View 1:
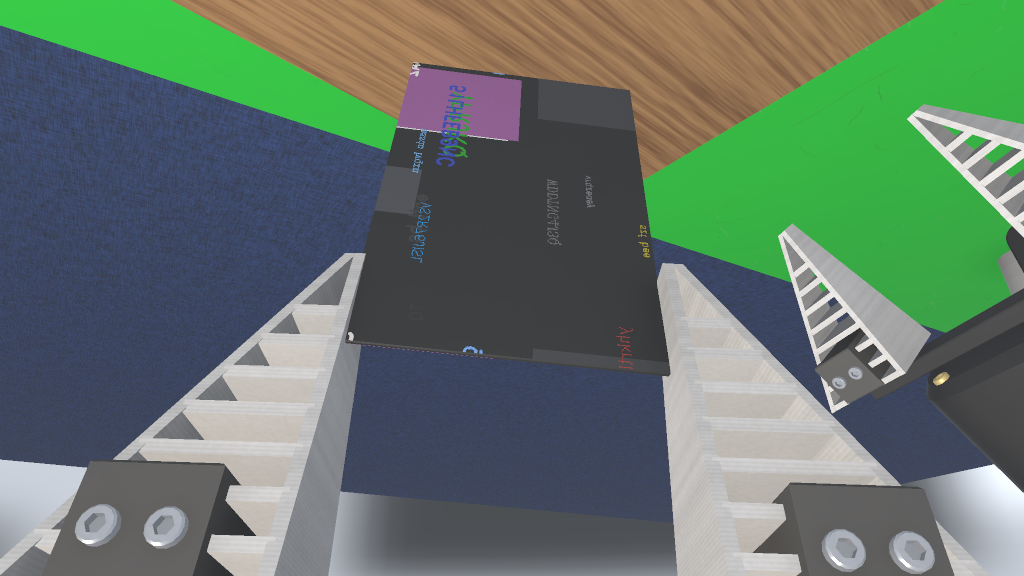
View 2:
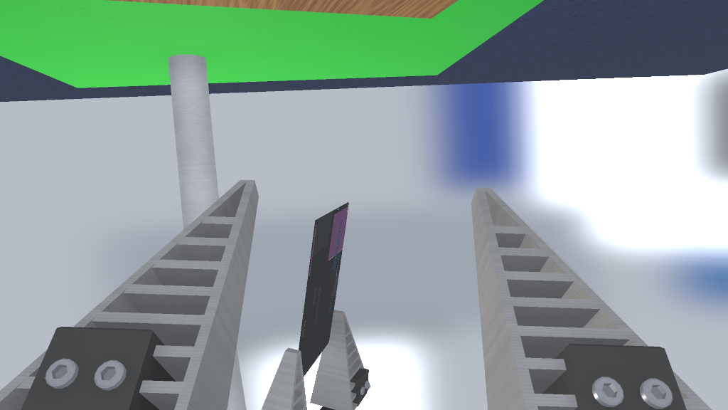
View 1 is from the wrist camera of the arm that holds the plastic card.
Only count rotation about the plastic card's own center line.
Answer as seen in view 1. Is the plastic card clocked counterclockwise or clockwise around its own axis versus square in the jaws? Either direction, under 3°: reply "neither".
clockwise

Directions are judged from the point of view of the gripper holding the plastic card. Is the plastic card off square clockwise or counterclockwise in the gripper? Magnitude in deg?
clockwise, 6°

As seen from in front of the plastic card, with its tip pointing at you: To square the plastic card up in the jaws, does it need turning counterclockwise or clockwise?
clockwise
